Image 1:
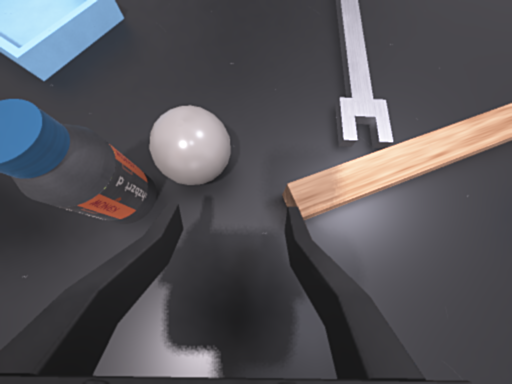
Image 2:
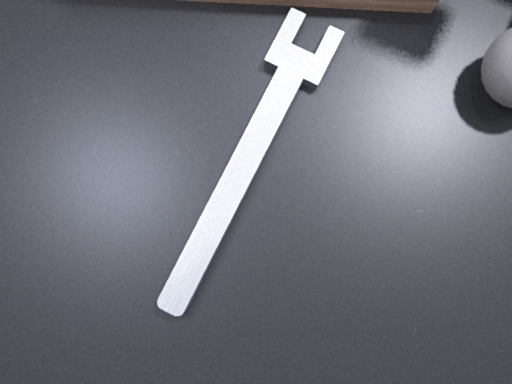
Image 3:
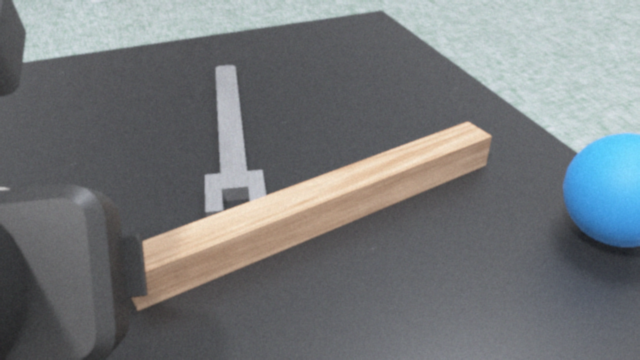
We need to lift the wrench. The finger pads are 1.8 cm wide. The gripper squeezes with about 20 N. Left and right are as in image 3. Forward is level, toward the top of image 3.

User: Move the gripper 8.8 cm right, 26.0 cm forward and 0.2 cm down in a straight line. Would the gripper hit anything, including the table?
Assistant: No
